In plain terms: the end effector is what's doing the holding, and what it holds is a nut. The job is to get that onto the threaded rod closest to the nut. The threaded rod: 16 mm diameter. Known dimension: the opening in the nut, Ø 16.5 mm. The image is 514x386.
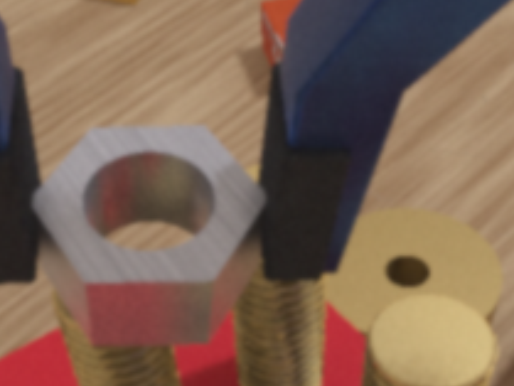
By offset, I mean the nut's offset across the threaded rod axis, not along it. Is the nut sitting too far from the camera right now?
No

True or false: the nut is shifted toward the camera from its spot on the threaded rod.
True

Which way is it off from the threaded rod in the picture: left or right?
Right

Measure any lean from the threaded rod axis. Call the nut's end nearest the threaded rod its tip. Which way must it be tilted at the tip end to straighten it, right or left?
right

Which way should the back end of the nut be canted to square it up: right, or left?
It should be canted left.

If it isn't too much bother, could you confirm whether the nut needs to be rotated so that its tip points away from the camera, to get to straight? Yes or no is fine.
No

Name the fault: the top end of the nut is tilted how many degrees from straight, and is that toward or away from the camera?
5 degrees toward the camera

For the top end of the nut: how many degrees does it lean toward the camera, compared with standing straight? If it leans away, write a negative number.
+5°
